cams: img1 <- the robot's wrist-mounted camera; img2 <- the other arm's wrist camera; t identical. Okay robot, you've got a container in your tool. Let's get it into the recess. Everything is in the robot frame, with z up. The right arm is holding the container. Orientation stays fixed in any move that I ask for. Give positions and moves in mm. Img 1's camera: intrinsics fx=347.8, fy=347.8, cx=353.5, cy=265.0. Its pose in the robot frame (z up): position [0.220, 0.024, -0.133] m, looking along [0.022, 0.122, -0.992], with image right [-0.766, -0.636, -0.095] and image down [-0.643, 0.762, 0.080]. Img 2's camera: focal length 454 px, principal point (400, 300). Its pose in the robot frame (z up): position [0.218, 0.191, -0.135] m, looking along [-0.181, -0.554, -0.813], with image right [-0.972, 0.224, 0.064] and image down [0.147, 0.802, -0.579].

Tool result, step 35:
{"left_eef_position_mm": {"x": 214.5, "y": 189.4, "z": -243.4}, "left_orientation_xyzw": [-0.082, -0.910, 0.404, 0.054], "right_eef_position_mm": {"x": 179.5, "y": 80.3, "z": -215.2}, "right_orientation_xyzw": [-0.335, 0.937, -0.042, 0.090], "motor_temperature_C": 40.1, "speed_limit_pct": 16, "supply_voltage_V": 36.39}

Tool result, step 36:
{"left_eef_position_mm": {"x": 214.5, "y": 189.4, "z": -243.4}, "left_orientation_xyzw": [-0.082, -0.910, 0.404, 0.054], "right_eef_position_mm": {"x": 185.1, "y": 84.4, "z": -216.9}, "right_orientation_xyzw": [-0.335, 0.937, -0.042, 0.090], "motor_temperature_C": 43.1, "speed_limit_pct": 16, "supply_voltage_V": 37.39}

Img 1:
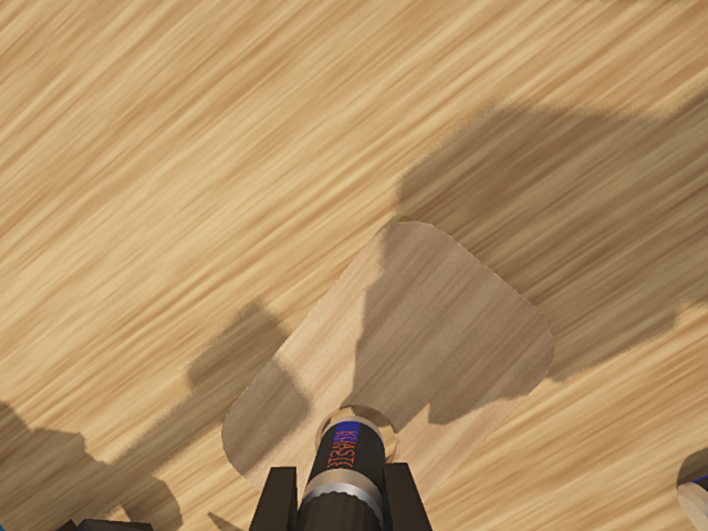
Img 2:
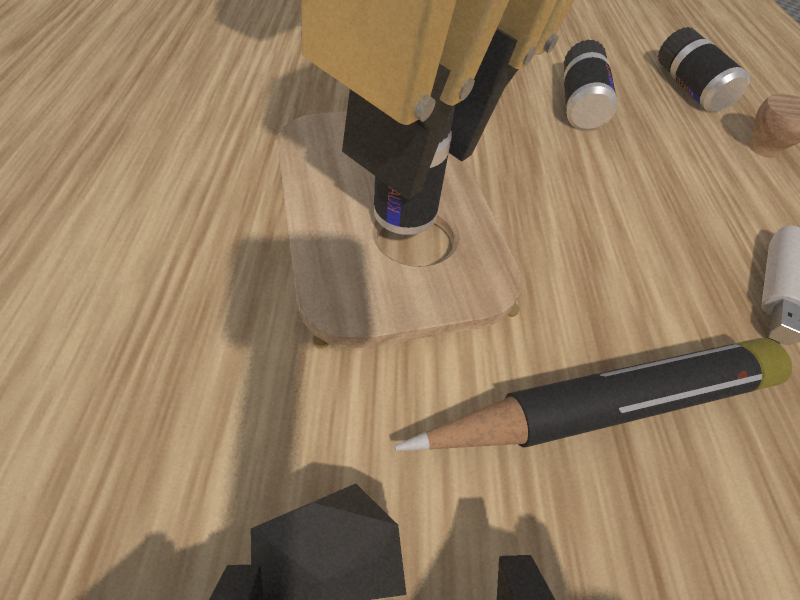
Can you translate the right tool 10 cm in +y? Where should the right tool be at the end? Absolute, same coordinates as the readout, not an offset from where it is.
{"x": 185.1, "y": 184.4, "z": -216.9}
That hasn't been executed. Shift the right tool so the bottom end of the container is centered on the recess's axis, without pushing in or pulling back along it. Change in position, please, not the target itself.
{"x": -3.7, "y": 3.1, "z": 0.0}
